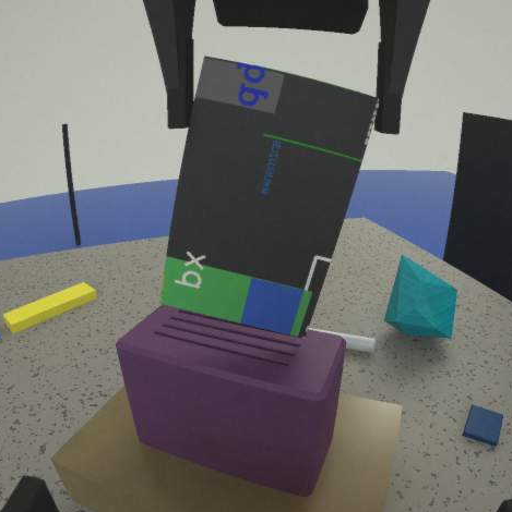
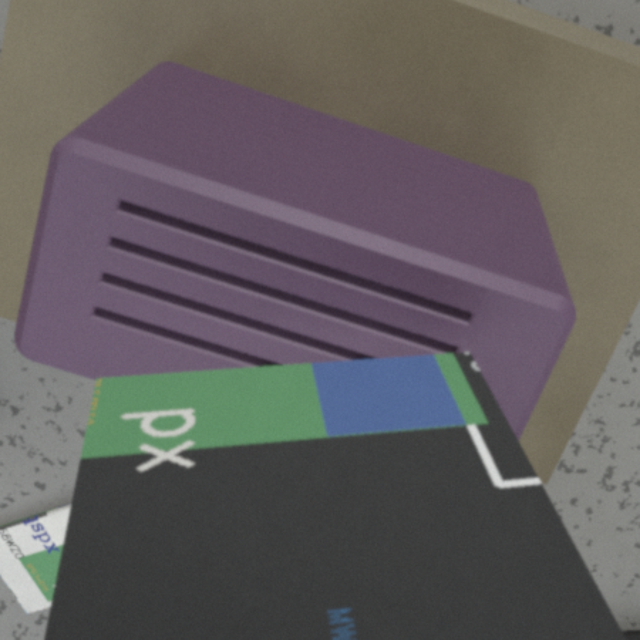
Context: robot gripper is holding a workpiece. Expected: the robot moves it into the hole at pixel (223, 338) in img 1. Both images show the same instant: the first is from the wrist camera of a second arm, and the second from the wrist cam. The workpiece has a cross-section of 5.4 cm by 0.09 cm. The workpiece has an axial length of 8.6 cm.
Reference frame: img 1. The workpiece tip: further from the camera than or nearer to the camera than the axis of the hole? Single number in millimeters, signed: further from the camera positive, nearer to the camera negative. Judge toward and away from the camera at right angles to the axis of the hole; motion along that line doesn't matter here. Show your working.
Img 1: tip at (232, 321), hole at (223, 338)
Img 2: tip at (290, 366), hole at (274, 332)
Let g be the gap along the axis, d the offset away from img 1's camera, and s the offset to the right in img 1
s ≈ 3.3 mm
In img 1 it looks 6.3 mm out along the axis: 0.84 g + 0.55 d - 0.01 s = 6.3
In img 2 it looks 4.1 mm out along the axis: 0.5 g - 0.78 d - 0.38 s = 4.1
Solving: g = 8.5 mm, d = -1.4 mm
=> -1.4

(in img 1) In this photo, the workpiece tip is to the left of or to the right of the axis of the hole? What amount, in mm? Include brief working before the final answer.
Tip at (232, 321), hole at (223, 338)
Gap along the axis ≈ 8.4 mm
Pushed straight in, it lands at (232, 340)
Its miss has a component of 8.9 px to the right
Scale that way ≈ 2.7 px/mm
Offset = 8.9 / 2.7 = 3.3 mm
=> 3.3 mm right

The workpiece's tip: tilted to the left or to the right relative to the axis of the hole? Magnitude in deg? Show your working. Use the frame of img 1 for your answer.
Tip at (232, 321)
50 mm back along its center line: (264, 186)
If it were straight, that would be at (228, 181)
The difference has a component of 35.6 px to the right
At about 3.22 px/mm, that's 35.6 / 3.22 = 11.1 mm
Its tail end leans asin(11.1 / 50) = 13° that way, so its tip points to the left
=> 13 degrees left

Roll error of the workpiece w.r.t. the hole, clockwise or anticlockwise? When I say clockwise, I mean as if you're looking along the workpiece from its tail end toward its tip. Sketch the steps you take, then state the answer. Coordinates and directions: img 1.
Across its tip, its midline runs from (163, 304) to (301, 337)
Matched to the hole, that would run from (172, 295) to (298, 348)
So it's rolled about 17° anticlockwise
=> Anticlockwise

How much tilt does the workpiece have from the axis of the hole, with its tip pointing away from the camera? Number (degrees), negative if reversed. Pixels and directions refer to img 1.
+2

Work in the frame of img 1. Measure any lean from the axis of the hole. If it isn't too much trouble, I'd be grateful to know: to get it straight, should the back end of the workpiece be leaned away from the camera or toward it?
Away

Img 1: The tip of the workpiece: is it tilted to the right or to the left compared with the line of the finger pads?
Left
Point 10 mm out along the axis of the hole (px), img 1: (222, 315)
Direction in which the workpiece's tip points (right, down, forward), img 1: [-0.24, 0.87, 0.44]
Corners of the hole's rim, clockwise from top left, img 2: (107, 274), (439, 379), (436, 387), (104, 283)
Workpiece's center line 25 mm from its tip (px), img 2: (308, 471)
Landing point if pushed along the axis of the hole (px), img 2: (297, 338)
